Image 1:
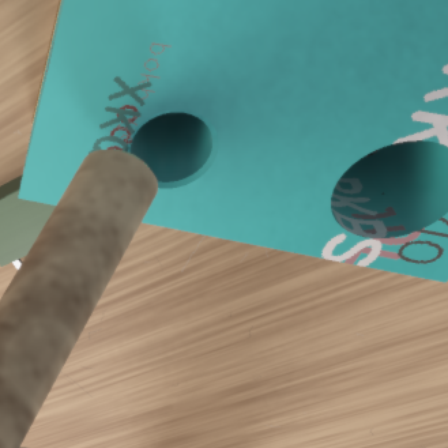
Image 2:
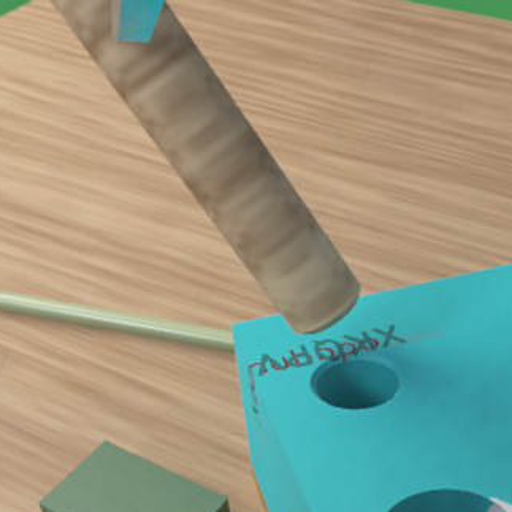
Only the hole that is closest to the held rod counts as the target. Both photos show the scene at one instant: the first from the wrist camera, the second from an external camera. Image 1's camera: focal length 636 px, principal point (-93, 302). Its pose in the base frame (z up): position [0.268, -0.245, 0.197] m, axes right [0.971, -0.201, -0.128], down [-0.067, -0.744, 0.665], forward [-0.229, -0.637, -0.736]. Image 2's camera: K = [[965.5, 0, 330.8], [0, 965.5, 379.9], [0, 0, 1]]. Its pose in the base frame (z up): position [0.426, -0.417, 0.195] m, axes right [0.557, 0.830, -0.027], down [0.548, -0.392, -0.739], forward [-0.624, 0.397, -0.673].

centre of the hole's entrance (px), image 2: (357, 380)
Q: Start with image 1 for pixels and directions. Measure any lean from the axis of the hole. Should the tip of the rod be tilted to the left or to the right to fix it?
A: The tip should be tilted to the left.
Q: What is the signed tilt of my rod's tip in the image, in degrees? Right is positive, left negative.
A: 26°
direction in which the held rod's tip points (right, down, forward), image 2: [0.55, 0.75, 0.36]
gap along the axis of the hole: 11.0 mm
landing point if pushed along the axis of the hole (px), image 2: (334, 355)
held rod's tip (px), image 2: (331, 314)
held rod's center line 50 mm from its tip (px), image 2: (195, 122)
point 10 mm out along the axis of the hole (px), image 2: (355, 342)
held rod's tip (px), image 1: (122, 171)
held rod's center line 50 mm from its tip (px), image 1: (21, 349)
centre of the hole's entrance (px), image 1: (170, 150)
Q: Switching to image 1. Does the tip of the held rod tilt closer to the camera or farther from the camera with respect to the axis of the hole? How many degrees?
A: closer, 19 degrees
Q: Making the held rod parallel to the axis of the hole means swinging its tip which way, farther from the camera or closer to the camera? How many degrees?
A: farther, 19 degrees
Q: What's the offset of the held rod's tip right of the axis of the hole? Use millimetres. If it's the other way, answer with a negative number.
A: -10.9
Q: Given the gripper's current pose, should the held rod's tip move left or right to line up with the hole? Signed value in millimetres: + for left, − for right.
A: -10.9
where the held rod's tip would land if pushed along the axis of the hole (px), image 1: (122, 149)
